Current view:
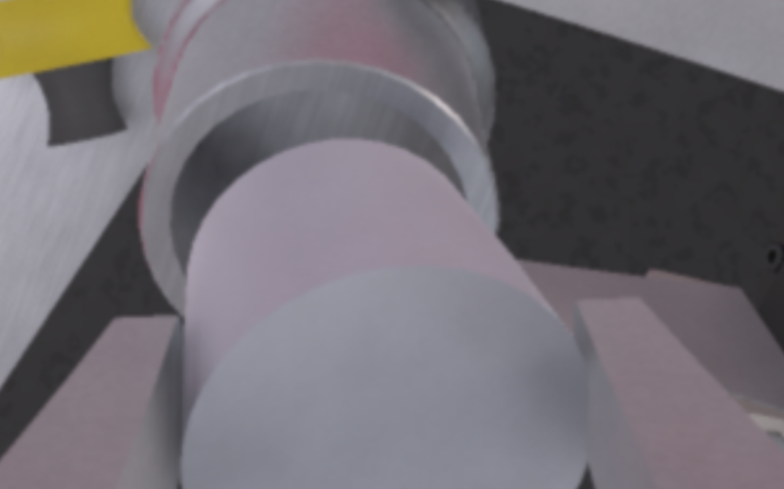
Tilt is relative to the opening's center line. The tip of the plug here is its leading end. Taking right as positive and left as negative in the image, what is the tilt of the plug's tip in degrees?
-10.4°
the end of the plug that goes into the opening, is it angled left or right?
left
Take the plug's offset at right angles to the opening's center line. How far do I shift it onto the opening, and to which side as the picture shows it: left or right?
1.8 mm to the left
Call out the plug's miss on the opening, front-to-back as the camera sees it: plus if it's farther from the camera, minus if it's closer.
-1.6 mm
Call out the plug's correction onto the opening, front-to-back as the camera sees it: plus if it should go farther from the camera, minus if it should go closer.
+1.6 mm
